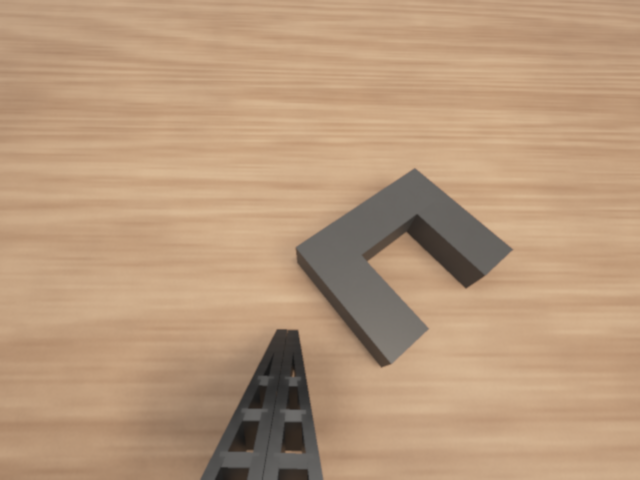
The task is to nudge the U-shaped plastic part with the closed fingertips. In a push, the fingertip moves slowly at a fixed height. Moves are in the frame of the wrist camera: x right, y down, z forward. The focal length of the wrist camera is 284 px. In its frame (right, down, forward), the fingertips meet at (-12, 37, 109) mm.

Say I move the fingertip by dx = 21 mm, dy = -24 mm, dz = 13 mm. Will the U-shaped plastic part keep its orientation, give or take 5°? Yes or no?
No
